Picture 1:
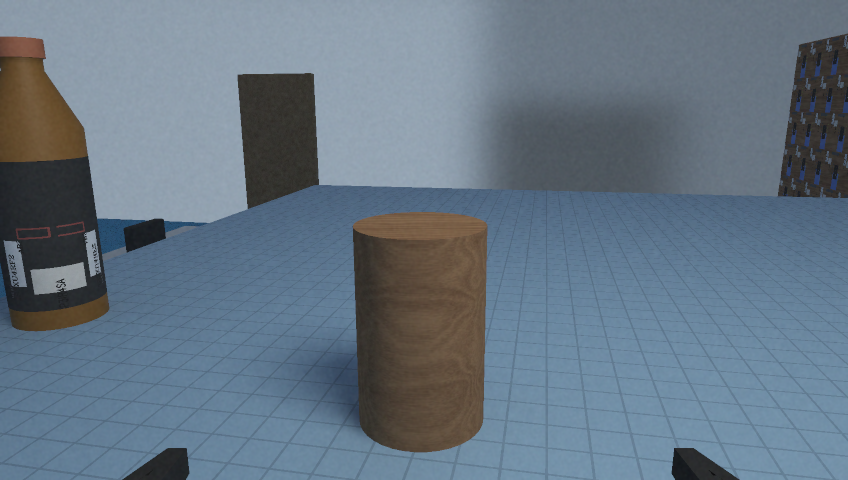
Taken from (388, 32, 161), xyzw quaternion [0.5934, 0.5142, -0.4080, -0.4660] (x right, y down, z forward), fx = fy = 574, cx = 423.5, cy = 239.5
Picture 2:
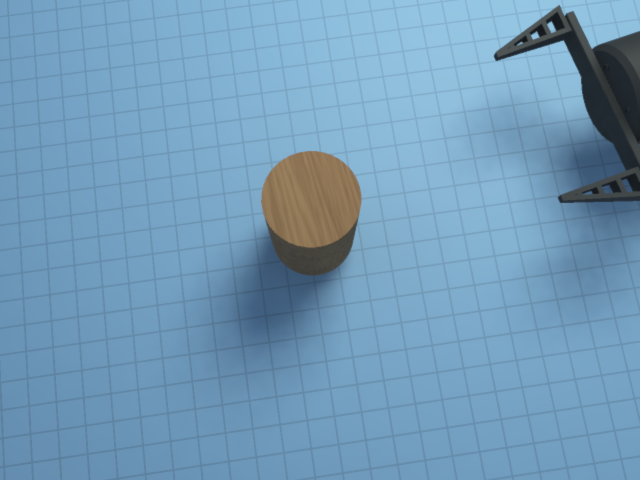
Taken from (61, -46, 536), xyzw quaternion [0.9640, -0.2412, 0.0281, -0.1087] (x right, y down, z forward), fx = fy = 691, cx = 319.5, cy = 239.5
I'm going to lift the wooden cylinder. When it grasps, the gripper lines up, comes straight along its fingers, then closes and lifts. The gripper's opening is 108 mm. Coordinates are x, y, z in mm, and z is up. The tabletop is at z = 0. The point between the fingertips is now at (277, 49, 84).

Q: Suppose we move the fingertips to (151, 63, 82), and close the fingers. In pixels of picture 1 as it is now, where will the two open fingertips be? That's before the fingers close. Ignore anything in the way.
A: (297, 289) and (544, 289)

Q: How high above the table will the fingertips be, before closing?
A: 82 mm

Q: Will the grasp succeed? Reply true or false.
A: false
